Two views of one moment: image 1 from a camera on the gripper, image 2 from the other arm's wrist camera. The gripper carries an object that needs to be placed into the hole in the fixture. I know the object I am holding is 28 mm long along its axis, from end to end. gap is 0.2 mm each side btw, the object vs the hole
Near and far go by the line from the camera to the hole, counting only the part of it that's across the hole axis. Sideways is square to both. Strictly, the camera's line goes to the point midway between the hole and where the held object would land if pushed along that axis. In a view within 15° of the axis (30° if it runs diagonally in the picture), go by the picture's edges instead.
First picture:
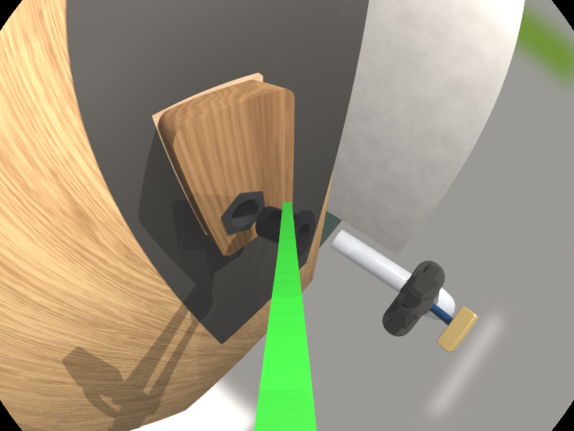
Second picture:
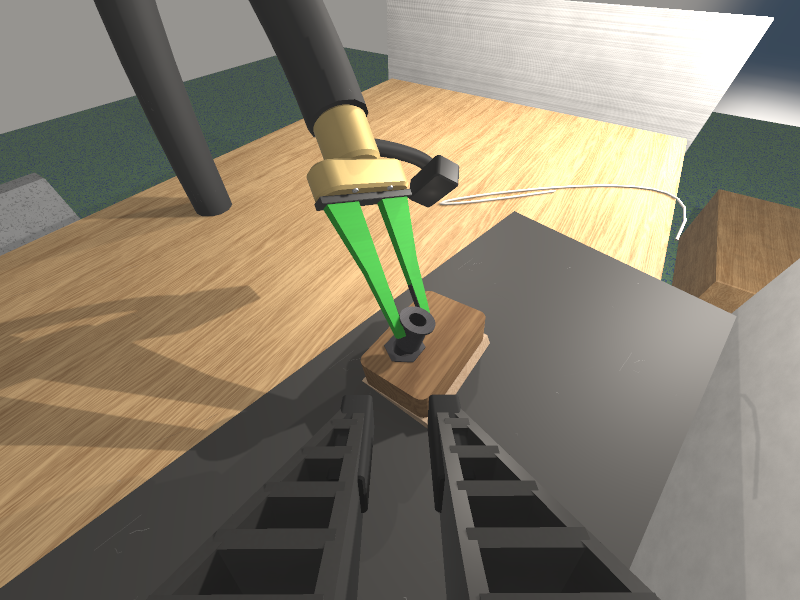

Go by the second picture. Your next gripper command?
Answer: Swing the object's tail end 21° to the left, pivoting on its leading end. Shift the object 3 mm to the left and 7 mm further from the camera. Then guide it straight in.
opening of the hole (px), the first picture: [245, 213]
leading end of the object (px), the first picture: [266, 222]
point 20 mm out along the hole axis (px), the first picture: [263, 231]
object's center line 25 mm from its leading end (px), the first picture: [298, 233]
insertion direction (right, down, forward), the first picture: [-0.67, -0.58, 0.46]
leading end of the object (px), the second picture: [408, 342]
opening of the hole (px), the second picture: [404, 346]
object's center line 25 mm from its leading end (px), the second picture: [416, 322]
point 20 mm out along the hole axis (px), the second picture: [402, 331]
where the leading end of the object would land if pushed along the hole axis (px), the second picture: [409, 351]
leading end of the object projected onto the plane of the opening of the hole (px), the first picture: [254, 210]

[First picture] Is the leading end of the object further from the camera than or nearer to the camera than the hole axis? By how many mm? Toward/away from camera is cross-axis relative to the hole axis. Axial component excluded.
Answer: further, 5 mm

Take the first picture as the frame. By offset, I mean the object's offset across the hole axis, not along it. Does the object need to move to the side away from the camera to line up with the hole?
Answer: No
